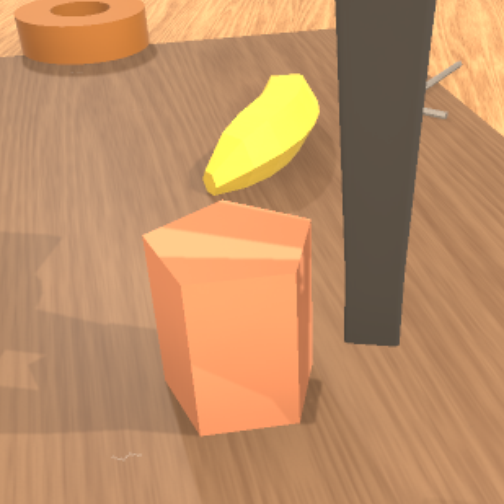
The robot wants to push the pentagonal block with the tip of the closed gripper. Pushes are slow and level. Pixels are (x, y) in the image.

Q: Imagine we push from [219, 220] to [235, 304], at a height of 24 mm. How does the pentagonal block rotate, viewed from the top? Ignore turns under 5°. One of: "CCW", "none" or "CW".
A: none
